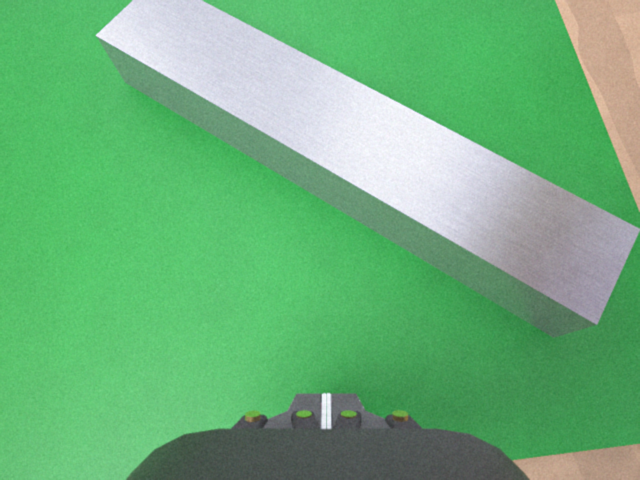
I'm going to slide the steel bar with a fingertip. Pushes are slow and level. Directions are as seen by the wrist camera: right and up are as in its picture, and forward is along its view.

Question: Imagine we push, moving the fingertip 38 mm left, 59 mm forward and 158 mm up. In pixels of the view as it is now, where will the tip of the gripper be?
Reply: (246, 39)

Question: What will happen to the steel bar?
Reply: It slides, and turns clockwise by about 20° (seen from above).
